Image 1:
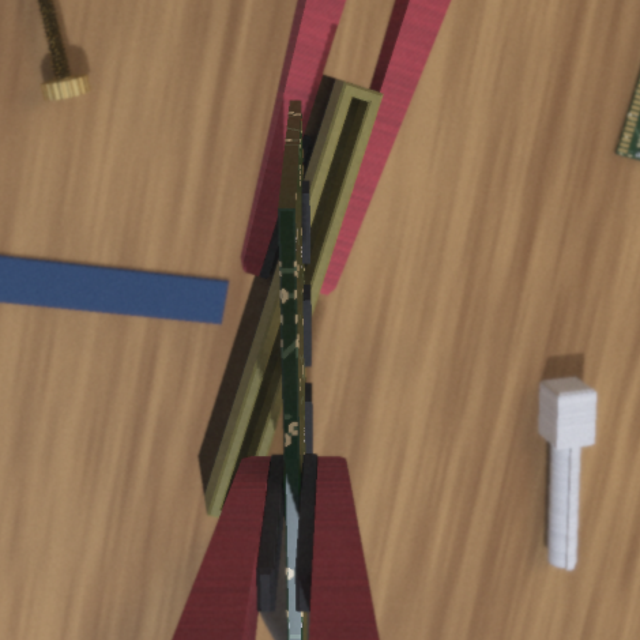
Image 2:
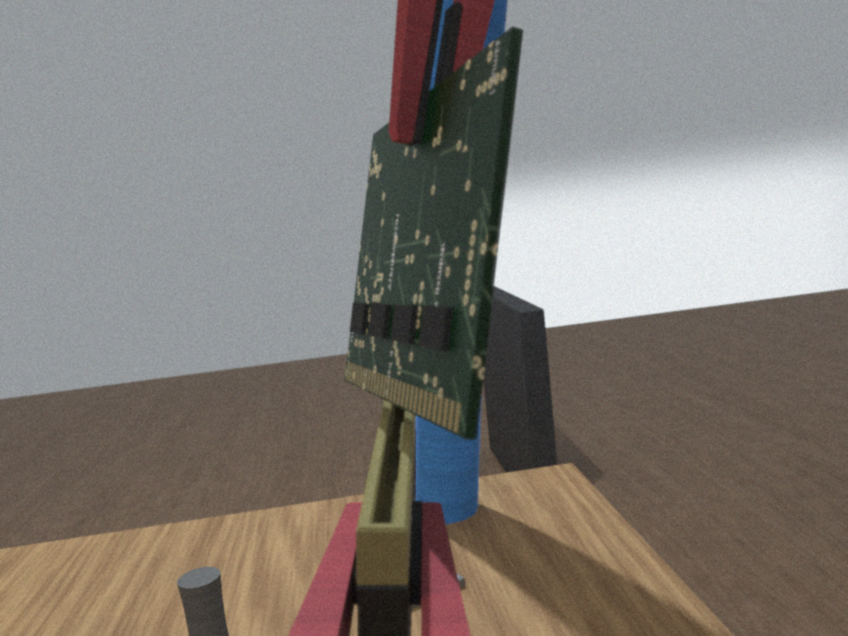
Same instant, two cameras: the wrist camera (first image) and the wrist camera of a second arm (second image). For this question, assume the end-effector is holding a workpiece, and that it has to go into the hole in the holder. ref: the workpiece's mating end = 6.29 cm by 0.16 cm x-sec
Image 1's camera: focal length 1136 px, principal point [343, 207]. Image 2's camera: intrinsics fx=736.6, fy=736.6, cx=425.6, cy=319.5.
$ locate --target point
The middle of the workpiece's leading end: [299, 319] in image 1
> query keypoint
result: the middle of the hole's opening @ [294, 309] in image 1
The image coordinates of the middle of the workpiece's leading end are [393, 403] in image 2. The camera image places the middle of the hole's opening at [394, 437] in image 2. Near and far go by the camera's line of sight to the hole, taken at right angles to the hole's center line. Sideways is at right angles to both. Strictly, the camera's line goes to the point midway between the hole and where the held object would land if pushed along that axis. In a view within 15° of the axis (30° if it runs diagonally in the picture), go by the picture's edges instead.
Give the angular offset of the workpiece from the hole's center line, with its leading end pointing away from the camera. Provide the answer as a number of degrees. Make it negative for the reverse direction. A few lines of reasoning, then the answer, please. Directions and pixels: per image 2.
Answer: If it were straight, the workpiece would be seen about 74° from end-on
It's seen about 84° from end-on
Its tail end leans 84 - 74 = 10° away from the camera, so its leading end points towards the camera
So: -10

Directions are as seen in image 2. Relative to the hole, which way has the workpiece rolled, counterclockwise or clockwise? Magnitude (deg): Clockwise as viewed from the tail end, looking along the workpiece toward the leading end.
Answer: Counterclockwise, 19 deg

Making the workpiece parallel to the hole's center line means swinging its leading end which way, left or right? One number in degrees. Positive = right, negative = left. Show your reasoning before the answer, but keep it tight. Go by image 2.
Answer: Leading end at [393, 403]
30 mm back along its center line: [415, 217]
If it were straight, that would be at [392, 214]
The difference has a component of 23.2 px right
At about 6.37 px/mm, that's 23.2 / 6.37 = 3.6 mm
Its tail end leans asin(3.6 / 30) = 7° that way, so its leading end points left
So: 7
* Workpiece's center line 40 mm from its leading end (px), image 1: [294, 462]
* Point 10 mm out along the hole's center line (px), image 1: [304, 327]
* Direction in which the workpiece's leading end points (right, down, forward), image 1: [-0.02, -0.29, 0.96]
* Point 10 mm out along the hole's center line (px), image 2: [393, 376]
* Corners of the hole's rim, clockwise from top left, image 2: [394, 388], [406, 388], [393, 521], [372, 521]
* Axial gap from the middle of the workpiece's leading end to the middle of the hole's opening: 5.6 mm
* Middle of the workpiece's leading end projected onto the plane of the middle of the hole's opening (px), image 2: [394, 437]
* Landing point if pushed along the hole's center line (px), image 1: [293, 309]

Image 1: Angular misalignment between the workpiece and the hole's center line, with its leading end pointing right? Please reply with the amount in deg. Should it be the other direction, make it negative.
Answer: 11

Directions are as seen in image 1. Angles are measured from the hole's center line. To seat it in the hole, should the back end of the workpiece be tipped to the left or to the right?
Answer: right
